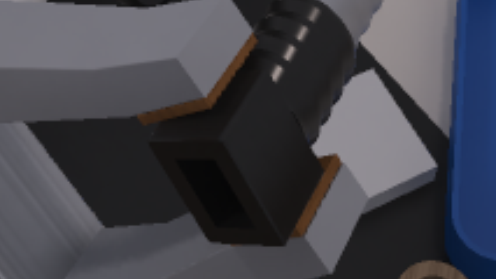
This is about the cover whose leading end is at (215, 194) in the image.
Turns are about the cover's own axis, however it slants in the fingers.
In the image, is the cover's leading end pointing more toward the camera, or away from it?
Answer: toward
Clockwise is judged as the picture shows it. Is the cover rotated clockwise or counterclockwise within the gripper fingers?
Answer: clockwise
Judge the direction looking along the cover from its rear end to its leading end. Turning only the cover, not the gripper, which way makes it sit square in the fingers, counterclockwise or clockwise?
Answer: clockwise
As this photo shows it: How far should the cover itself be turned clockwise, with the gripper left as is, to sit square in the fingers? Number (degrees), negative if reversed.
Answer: -9
